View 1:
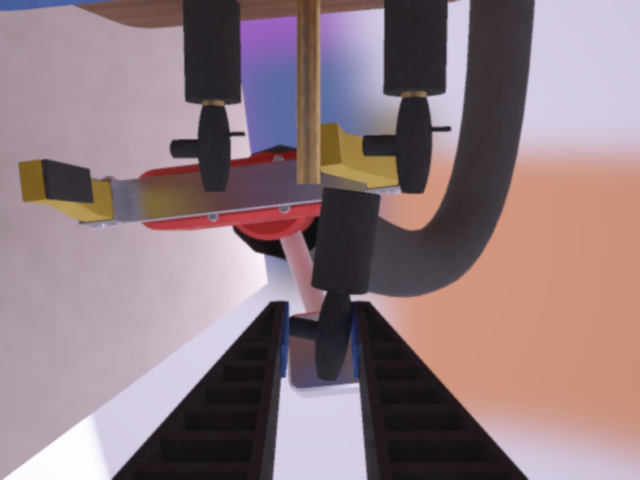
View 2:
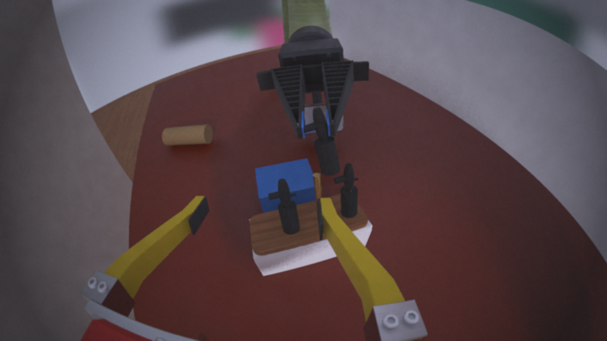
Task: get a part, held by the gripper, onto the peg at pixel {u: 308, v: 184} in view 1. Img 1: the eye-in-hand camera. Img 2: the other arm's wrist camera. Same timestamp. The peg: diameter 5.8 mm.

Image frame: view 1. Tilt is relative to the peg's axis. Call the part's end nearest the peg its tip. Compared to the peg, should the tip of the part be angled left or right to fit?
Left.
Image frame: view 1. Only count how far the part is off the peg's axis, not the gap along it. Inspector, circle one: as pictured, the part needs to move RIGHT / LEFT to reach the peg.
Left
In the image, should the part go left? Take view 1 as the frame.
Yes
